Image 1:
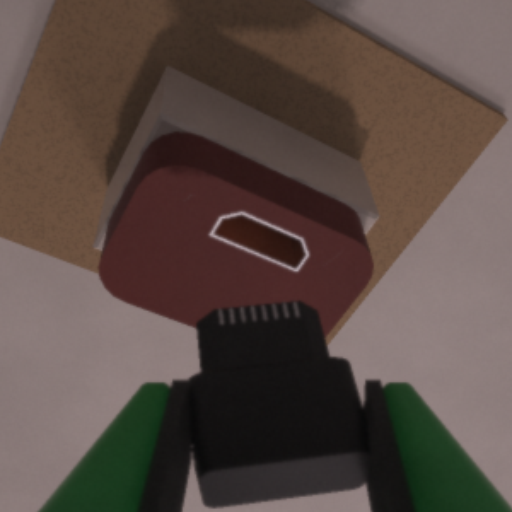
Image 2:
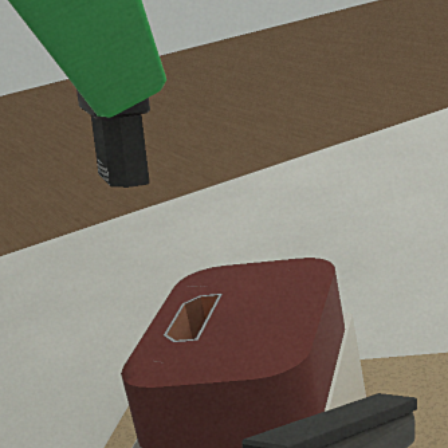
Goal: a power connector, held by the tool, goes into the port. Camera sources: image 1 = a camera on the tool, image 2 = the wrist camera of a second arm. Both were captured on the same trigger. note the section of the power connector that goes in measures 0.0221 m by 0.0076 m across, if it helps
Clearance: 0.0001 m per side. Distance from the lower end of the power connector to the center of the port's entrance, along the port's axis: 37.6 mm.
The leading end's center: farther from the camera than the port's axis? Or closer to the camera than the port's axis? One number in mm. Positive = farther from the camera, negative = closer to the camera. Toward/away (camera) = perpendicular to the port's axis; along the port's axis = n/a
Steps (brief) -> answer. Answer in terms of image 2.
Image 2: leading end at (122, 178), port at (191, 317)
Image 1: leading end at (257, 318), port at (263, 239)
Let g be the gap along the axis, d the offset away from image 2's camera, and s the offset to the right in image 2
s ≈ -8.1 mm
In image 2 it looks 32.5 mm out along the axis: 0.91 g + 0.41 d + 0.01 s = 32.5
In image 1 it looks -2.5 mm across the axis (right is positive): 0.98 d - 0.22 s = -2.5
Solving: g = 37.8 mm, d = -4.4 mm
So: -4.4
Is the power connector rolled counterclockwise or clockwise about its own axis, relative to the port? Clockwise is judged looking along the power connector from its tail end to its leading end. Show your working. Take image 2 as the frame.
Across its leading end, its midline runs from (104, 181) to (139, 176)
Matched to the port, that would run from (105, 179) to (139, 177)
So it's rolled about 30° counterclockwise
So: Counterclockwise
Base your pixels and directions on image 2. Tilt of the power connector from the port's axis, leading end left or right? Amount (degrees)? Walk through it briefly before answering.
Leading end at (122, 178)
10 mm back along its center line: (116, 133)
If it were straight, that would be at (111, 134)
The difference has a component of 4.8 px right
At about 4.83 px/mm, that's 4.8 / 4.83 = 1.0 mm
Its tail end leans asin(1.0 / 10) = 6° that way, so its leading end points left
So: 6 degrees left
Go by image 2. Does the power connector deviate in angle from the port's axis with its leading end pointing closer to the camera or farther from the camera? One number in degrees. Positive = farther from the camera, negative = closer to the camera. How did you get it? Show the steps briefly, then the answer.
Leading end at (122, 178)
10 mm back along its center line: (116, 133)
If it were straight, that would be at (111, 134)
The difference has a component of 1.1 px farther from the camera
At about 1.1 px/mm, that's 1.1 / 1.1 = 1.0 mm
Its tail end leans asin(1.0 / 10) = 6° that way, so its leading end points closer to the camera
So: -6
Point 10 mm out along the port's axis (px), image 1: (266, 265)
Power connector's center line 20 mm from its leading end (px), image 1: (273, 409)
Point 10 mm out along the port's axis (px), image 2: (183, 278)
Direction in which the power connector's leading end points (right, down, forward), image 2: [0.07, 0.98, 0.21]
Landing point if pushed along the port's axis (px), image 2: (158, 334)
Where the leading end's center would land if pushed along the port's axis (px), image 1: (249, 208)
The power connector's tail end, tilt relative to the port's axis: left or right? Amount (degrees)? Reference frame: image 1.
4 degrees right
